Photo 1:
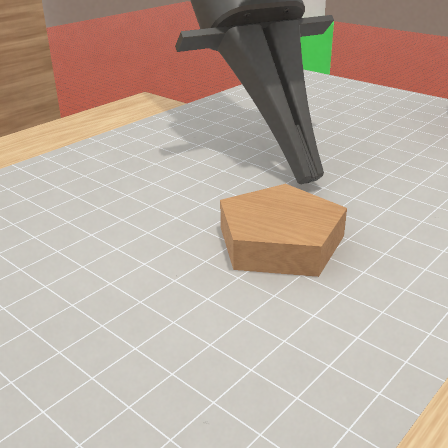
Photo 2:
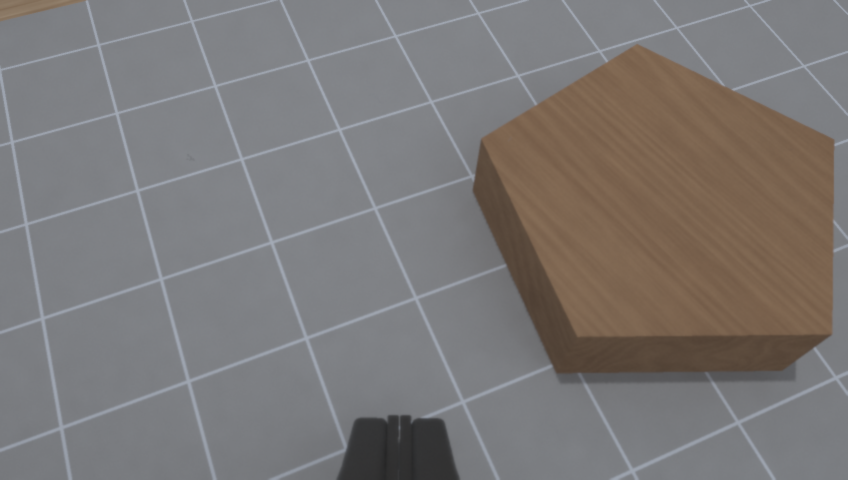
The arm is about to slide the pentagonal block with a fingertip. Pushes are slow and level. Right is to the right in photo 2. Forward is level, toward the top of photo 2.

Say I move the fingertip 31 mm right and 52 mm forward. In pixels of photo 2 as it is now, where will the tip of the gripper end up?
(535, 222)

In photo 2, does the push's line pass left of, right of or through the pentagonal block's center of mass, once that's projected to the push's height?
Left of it

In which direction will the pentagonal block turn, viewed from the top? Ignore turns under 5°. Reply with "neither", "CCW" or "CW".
CW

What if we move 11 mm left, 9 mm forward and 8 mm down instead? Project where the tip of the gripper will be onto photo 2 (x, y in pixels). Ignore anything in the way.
(349, 410)

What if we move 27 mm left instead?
(261, 444)

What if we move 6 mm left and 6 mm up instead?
(369, 437)
